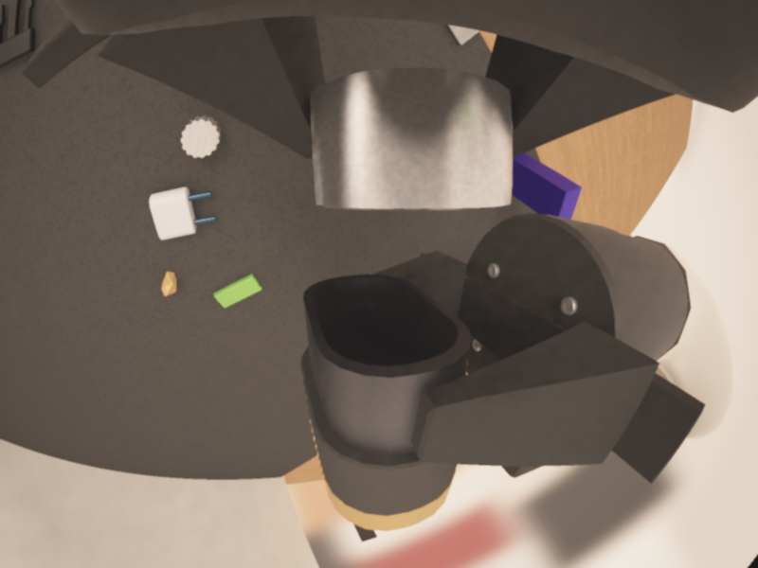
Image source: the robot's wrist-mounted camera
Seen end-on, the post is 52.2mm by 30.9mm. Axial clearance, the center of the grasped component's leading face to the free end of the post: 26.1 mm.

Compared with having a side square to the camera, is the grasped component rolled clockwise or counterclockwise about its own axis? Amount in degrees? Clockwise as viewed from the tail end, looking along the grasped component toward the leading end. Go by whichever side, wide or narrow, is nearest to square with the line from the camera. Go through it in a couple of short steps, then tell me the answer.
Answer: Across its leading end, its midline runs from (328, 195) to (483, 193)
Square to the camera, that would run from (329, 195) to (485, 194)
So it's rolled about 5° counterclockwise
So: 5° counterclockwise

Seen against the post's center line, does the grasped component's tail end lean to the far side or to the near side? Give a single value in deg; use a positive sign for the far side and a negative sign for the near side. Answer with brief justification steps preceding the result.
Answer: Leading end at (407, 192)
10 mm back along its center line: (406, 148)
If it were straight, that would be at (407, 149)
The difference has a component of 0.2 px to the near side
At about 0.53 px/mm, that's 0.2 / 0.53 = 0.4 mm
Its tail end leans asin(0.4 / 10) = 2° that way, so its leading end points to the far side
So: -2

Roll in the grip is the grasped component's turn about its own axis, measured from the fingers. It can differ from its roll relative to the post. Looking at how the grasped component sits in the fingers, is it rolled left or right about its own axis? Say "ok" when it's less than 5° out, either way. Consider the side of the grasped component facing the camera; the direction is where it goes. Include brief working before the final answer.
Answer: Across its leading end, its midline runs from (328, 195) to (483, 193)
Square in the fingers, that would run from (328, 195) to (483, 193)
So it's rolled about 0°
So: ok

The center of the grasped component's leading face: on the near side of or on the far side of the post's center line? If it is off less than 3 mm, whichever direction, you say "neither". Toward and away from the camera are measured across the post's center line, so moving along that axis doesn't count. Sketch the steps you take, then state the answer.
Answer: Leading end at (407, 192), post at (375, 308)
Gap along the axis ≈ 26.1 mm
Pushed straight on, it lands at (405, 300)
Its miss has a component of 8.3 px to the far side
Scale that way ≈ 1.69 px/mm
Offset = 8.3 / 1.69 = 4.9 mm
So: far side

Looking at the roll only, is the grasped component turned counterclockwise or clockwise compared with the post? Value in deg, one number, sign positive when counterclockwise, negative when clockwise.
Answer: -20

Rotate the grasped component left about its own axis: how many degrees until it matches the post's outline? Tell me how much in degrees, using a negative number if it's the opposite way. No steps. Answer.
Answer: -20

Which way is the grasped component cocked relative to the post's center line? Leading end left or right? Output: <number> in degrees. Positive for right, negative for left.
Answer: 1

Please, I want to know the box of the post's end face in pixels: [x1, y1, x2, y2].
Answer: [303, 274, 470, 377]

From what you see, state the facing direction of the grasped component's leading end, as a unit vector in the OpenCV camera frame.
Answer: [0.04, 0.93, 0.35]
